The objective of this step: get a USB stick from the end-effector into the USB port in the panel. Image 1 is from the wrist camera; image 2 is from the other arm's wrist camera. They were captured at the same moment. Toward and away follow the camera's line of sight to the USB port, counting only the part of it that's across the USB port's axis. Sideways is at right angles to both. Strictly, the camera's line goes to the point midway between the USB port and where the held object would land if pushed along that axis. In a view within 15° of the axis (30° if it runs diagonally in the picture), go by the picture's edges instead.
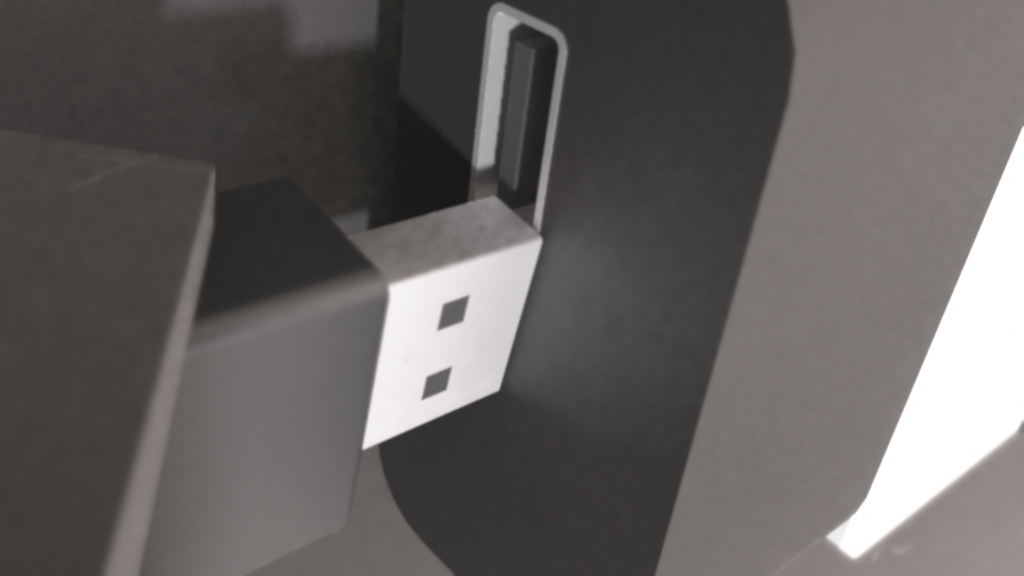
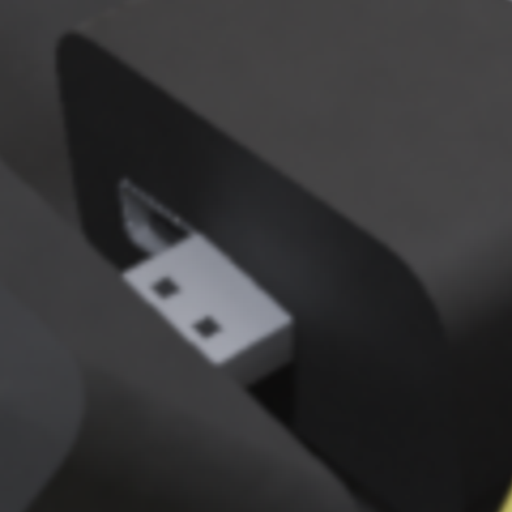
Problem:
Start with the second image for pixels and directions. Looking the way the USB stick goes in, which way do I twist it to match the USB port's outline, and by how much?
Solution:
Counterclockwise, 8°

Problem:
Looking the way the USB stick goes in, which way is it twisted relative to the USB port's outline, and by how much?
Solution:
Clockwise, 8°

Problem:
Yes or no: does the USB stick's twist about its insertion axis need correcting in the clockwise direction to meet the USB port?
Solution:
No

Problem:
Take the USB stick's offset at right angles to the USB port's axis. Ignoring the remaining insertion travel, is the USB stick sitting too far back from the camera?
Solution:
No.

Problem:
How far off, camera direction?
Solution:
8 mm too close to the camera.

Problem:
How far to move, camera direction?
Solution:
8 mm away from the camera.

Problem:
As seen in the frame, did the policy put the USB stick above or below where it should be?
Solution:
Below

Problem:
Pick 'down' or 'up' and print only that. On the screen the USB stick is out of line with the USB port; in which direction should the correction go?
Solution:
up
